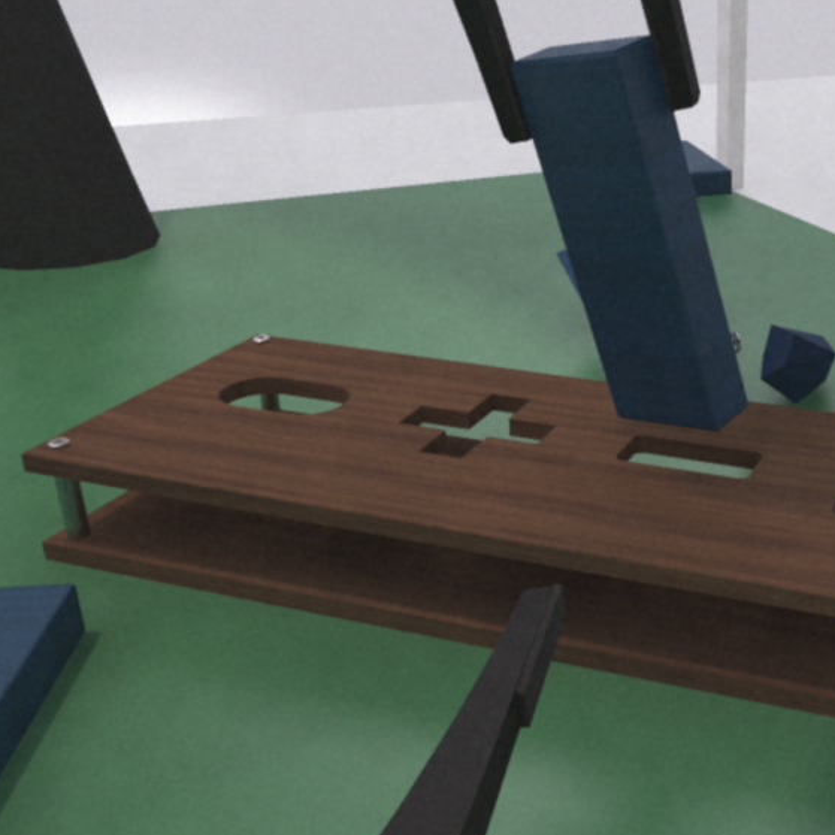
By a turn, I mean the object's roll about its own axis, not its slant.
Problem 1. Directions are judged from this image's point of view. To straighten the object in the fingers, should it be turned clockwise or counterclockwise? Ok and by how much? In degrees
counterclockwise, 21°
